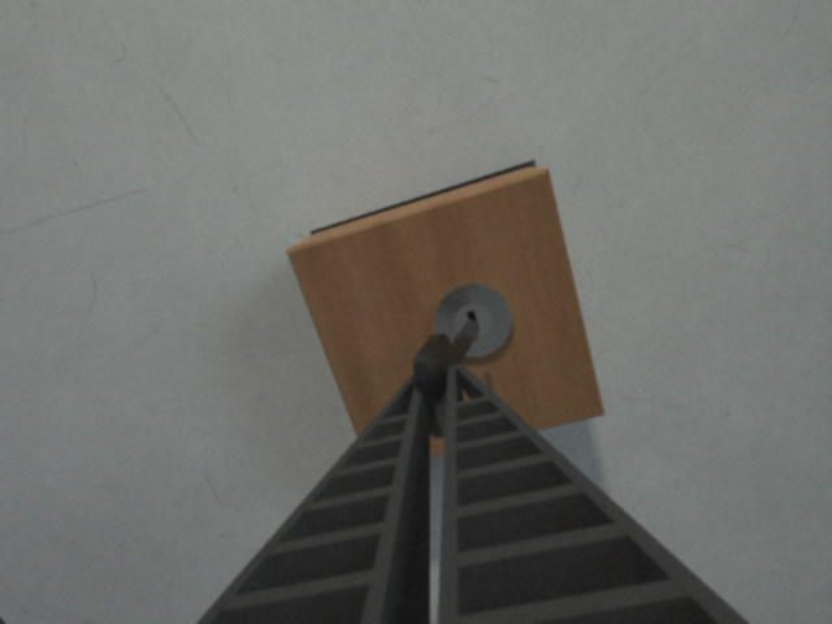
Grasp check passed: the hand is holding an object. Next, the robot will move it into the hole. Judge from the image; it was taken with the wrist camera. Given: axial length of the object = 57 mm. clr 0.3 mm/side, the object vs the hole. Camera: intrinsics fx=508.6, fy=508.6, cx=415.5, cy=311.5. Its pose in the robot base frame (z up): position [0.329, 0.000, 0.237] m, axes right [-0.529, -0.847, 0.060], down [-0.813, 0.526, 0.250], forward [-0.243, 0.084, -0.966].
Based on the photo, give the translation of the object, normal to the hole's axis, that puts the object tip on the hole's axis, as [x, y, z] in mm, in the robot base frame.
[-0.7, 0.2, 0.0]
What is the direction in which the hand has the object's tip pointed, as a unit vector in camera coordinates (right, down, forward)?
[0.31, -0.32, 0.90]
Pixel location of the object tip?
[474, 327]
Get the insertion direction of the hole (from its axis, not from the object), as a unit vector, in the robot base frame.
[-0.03, -0.11, -0.99]
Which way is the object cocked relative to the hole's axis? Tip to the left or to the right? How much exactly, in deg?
Right, 15 degrees
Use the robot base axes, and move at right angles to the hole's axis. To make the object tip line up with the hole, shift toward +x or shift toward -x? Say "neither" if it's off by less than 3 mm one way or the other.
neither
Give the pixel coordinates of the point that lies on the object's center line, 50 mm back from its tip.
[435, 392]
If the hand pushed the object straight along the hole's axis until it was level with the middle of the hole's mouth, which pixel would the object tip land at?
[472, 319]
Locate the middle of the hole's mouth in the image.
[473, 321]
